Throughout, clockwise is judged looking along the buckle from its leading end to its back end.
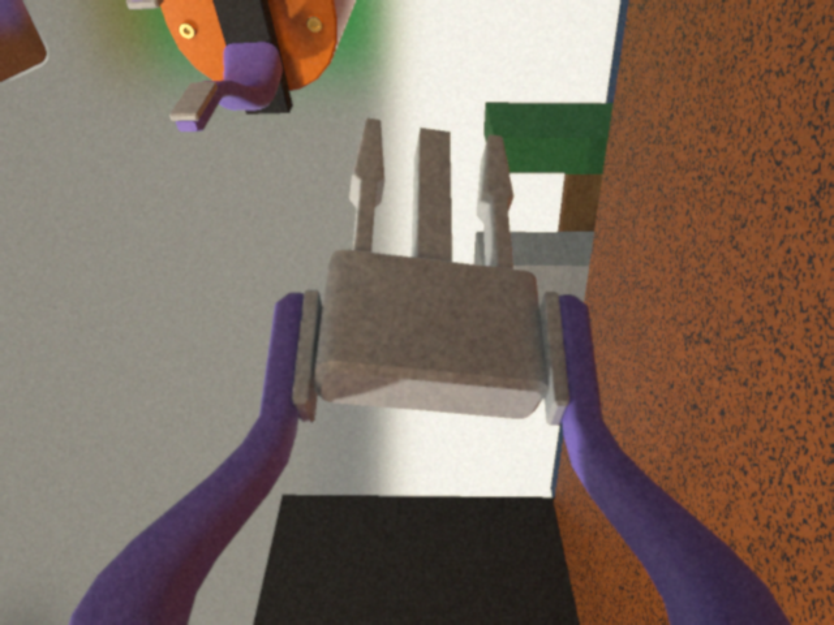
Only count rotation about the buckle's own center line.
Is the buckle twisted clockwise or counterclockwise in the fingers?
counterclockwise
